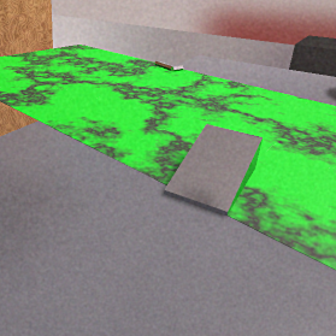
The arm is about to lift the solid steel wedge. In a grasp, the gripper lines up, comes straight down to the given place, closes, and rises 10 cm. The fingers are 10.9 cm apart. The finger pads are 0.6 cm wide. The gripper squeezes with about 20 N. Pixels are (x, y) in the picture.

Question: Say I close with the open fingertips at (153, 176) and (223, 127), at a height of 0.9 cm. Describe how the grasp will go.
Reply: It slips out as the fingers close.
